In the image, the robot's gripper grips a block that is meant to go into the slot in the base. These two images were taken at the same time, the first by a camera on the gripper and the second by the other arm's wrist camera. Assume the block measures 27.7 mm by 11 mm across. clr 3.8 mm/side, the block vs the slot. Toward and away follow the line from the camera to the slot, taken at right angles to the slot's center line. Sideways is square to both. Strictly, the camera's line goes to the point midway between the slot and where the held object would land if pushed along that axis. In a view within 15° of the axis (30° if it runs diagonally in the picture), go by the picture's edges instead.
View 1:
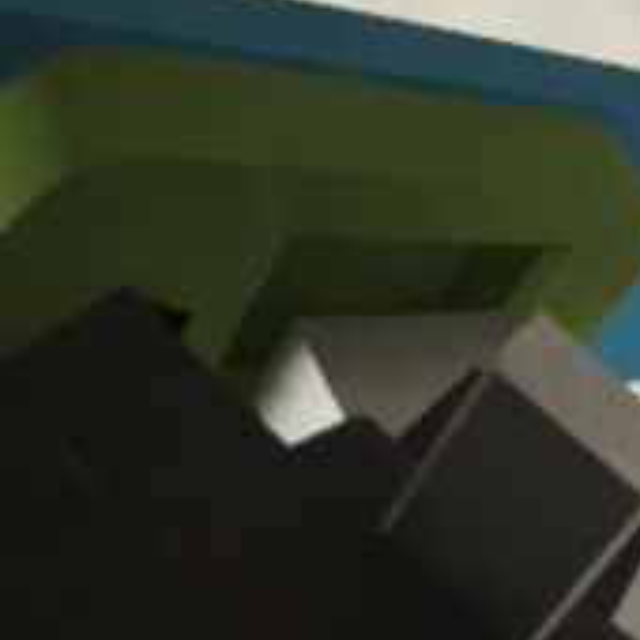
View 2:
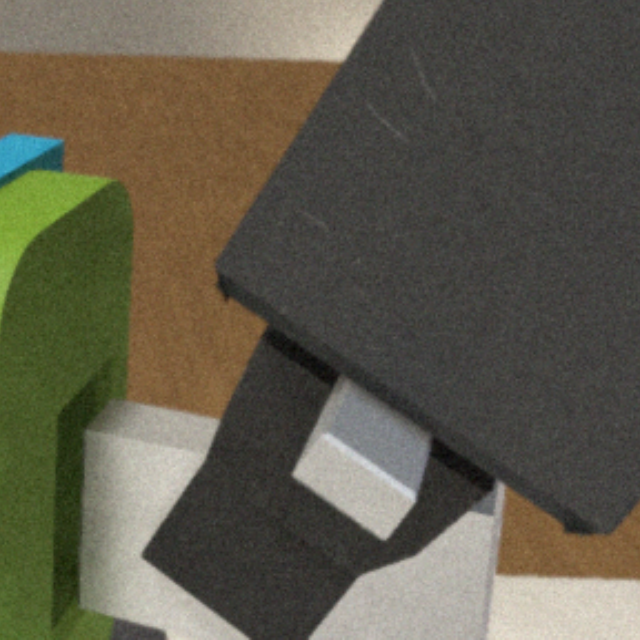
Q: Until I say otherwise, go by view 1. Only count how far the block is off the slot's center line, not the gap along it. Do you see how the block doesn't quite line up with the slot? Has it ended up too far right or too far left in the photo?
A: It's ended up too far left.
